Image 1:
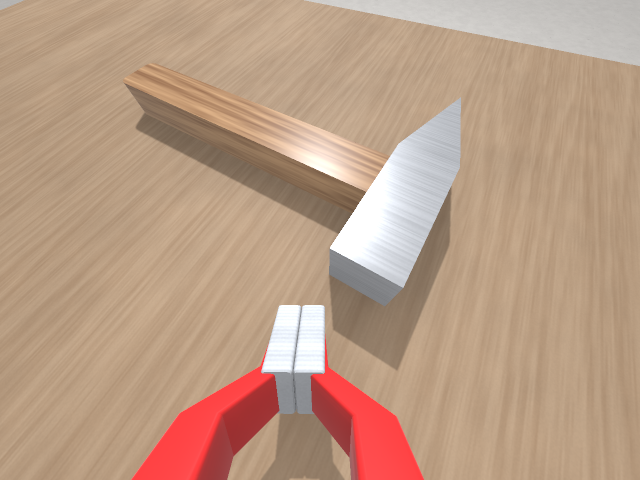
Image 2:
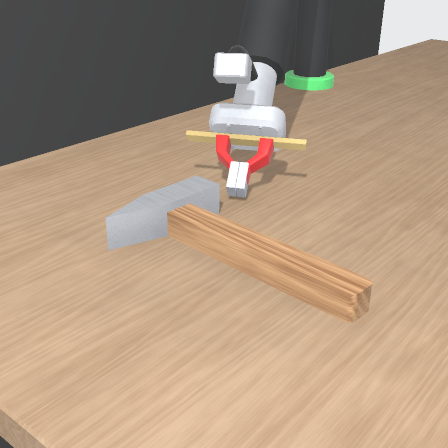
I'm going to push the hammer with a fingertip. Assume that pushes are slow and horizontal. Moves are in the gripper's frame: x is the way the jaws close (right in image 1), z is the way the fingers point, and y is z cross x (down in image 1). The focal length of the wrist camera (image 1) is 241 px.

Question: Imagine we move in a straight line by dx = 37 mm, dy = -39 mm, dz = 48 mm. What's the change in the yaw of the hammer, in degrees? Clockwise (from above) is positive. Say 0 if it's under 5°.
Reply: 0

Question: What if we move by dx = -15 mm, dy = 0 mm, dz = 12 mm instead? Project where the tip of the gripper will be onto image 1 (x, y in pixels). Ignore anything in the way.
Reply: (273, 305)

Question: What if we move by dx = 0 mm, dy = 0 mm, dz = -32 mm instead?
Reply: (293, 397)
